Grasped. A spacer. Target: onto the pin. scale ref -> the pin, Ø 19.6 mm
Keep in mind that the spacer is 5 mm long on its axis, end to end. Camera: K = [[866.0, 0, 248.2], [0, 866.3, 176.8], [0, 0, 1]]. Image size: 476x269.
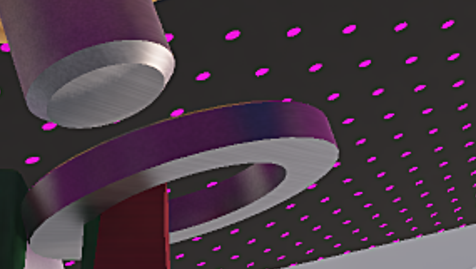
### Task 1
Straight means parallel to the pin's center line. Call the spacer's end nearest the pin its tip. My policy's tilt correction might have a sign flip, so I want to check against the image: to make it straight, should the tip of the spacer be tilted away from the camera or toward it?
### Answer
The tip should be tilted away from the camera.
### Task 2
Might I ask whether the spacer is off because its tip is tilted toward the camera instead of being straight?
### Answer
Yes
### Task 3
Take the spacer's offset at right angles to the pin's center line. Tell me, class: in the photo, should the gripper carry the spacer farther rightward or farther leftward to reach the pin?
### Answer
It should carry it farther leftward.
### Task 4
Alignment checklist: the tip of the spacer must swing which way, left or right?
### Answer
left
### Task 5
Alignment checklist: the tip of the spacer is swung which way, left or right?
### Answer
right
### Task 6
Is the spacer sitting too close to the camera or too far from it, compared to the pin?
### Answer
Too close
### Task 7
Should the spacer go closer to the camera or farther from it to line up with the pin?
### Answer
Farther
